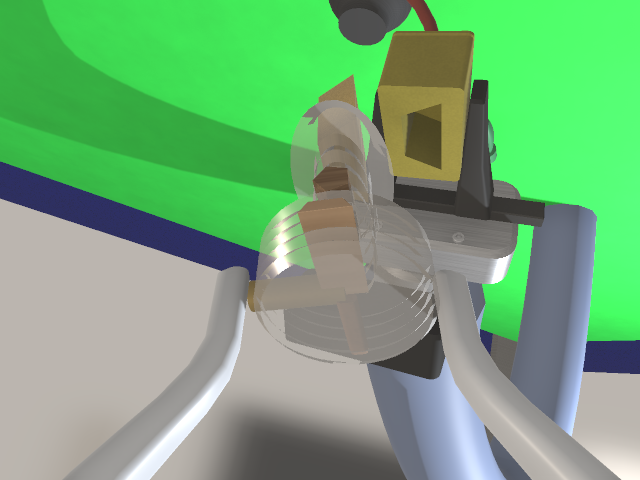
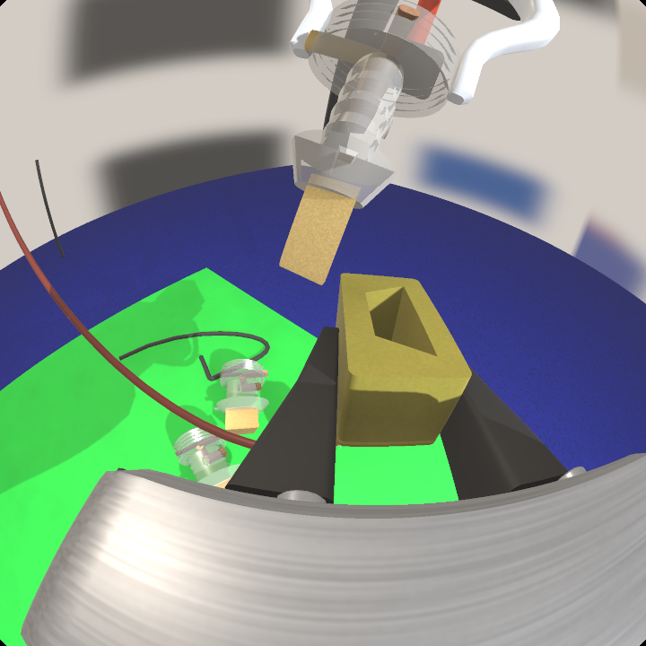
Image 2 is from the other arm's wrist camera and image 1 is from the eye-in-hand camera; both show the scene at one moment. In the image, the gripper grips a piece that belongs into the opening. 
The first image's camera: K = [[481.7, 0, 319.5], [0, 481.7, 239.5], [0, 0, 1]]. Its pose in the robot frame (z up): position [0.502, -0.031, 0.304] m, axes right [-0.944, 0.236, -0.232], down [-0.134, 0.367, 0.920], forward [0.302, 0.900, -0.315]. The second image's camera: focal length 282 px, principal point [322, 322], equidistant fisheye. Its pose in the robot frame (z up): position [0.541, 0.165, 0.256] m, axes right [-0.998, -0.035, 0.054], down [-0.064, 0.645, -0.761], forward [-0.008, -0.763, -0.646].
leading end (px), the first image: [341, 118]
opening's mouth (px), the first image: [421, 138]
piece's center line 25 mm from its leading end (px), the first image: [343, 169]
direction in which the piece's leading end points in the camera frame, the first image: [0.02, -0.75, 0.66]
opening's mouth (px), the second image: [394, 313]
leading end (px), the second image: [302, 266]
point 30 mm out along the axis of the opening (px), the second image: [416, 192]
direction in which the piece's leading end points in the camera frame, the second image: [-0.35, 0.88, 0.33]
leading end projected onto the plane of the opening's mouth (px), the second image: [301, 283]
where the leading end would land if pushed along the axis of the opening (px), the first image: [345, 106]
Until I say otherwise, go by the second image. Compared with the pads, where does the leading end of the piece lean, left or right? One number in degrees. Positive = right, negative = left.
0
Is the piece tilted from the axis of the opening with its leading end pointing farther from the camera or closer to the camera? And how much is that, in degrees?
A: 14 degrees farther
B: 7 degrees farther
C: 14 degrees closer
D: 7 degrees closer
C
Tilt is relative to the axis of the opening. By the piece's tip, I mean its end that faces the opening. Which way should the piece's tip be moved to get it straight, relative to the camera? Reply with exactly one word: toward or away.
away
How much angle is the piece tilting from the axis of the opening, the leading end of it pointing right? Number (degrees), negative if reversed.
-15
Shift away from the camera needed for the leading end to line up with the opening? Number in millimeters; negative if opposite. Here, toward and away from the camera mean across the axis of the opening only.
-11
